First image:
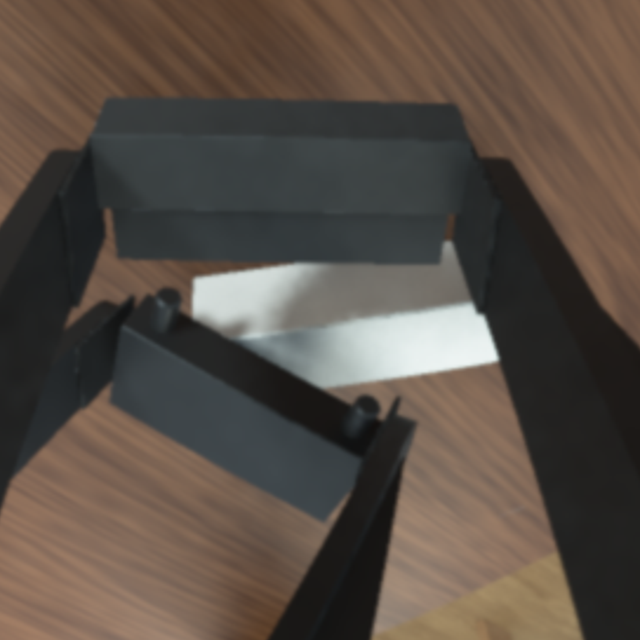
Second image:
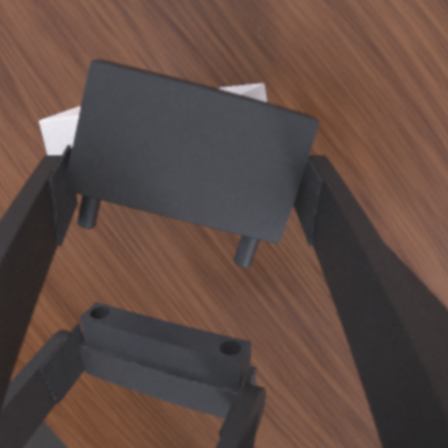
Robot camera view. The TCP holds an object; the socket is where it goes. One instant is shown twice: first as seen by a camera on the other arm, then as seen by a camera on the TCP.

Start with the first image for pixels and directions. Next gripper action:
Swing the object's tail end 13.2° right and 12.3° closer to the camera, pivoting on its leading end. Twist it 23.3° clockwise, as seen from its tail end. Move the object 1.8 mm right and 2.9 mm closer to the camera. Then push it straight in.
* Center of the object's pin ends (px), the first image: [267, 350]
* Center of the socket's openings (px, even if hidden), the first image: [279, 245]
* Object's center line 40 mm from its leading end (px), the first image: [227, 440]
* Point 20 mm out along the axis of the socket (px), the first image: [277, 332]
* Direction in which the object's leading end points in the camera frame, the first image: [0.25, -0.66, -0.71]
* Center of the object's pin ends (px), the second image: [164, 245]
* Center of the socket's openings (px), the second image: [160, 330]
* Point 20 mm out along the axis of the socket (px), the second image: [155, 273]
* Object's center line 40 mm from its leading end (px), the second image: [202, 101]
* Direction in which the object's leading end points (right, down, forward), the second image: [-0.25, 0.93, 0.28]
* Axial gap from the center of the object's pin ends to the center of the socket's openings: 27.7 mm
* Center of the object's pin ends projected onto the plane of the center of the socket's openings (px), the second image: [170, 326]
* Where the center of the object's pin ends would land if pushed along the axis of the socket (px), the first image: [268, 235]
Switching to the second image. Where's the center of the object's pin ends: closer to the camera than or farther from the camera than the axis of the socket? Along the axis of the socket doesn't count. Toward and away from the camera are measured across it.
Farther
